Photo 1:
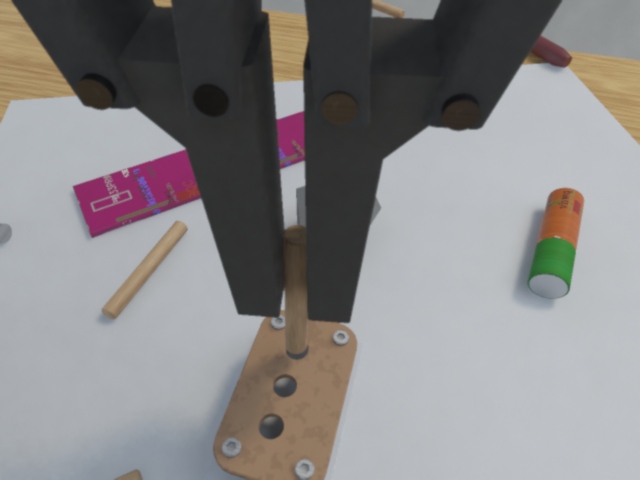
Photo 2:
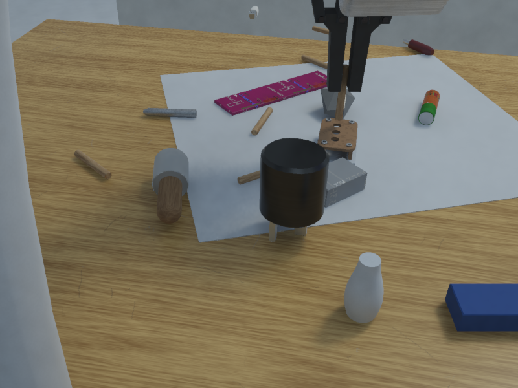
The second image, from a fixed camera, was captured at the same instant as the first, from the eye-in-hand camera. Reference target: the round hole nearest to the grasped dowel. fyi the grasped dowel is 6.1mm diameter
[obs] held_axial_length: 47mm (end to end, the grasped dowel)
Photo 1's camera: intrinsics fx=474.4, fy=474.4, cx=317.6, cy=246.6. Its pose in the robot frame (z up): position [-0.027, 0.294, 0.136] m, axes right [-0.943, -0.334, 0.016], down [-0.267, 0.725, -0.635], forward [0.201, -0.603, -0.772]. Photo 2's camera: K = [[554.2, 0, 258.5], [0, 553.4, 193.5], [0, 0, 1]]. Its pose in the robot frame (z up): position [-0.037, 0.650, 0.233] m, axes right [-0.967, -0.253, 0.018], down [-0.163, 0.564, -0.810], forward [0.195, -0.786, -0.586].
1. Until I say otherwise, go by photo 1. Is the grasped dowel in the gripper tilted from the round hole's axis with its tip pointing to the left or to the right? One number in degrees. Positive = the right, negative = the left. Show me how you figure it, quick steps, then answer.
Tip at (296, 345)
30 mm back along its center line: (297, 281)
If it were straight, that would be at (293, 284)
The difference has a component of 3.5 px to the right
At about 4.24 px/mm, that's 3.5 / 4.24 = 0.8 mm
Its upper end leans asin(0.8 / 30) = 2° that way, so its tip points to the left
So: -2
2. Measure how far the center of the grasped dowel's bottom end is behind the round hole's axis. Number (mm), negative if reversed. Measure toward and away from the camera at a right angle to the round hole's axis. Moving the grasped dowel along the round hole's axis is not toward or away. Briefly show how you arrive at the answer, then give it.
Photo 1: tip at (296, 345), round hole at (297, 349)
Photo 2: tip at (338, 119), round hole at (337, 125)
Let g be the gap along the axis, d the offset away from photo 1's camera, and s the offset to the right in photo 1
s ≈ -0.3 mm
In photo 1 it looks 1.1 mm out along the axis: 0.46 g + 0.89 d = 1.1
In photo 2 it looks 5.2 mm out along the axis: 0.88 g + 0.45 d + 0.15 s = 5.2
Solving: g = 7.2 mm, d = -2.5 mm
So: -2.5
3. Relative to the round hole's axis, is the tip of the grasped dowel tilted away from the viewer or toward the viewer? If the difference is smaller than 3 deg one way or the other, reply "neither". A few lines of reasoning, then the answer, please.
If it were straight, the grasped dowel would be seen about 28° from end-on
It's seen about 29° from end-on
Its upper end leans 29 - 28 = 1° away from the viewer, so its tip points toward the viewer
So: neither
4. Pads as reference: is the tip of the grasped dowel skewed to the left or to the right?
Left
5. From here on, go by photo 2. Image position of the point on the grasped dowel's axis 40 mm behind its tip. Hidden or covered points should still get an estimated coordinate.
(344, 73)
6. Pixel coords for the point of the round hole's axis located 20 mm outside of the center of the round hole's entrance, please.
(339, 103)
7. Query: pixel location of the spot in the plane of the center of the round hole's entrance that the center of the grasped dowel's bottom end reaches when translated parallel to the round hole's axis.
(337, 126)
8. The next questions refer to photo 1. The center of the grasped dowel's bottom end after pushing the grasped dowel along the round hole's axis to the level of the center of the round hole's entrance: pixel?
(296, 356)
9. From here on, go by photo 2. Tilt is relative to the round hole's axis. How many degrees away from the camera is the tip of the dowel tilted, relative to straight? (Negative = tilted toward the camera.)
-2°
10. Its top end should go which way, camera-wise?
Toward the camera.
